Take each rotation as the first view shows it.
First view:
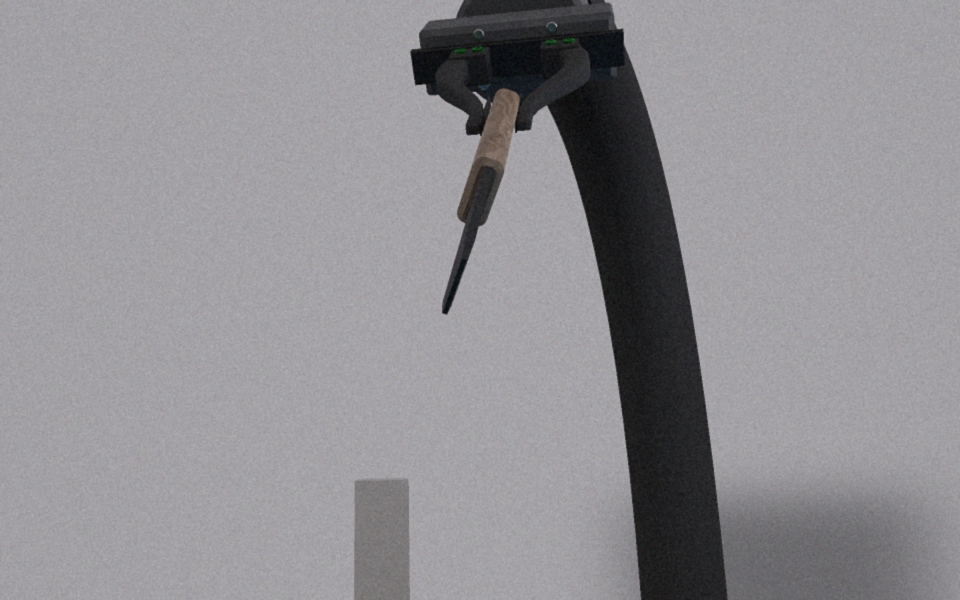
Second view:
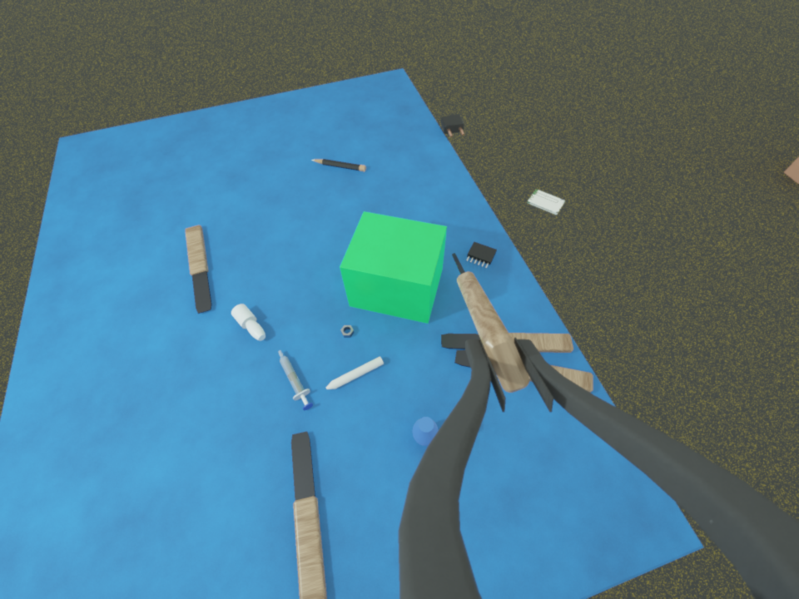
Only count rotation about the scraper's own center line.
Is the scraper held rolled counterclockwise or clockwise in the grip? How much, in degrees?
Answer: Clockwise, 25°

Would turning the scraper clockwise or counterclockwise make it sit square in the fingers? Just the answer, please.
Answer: Counterclockwise

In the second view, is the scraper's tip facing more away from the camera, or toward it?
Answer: Away
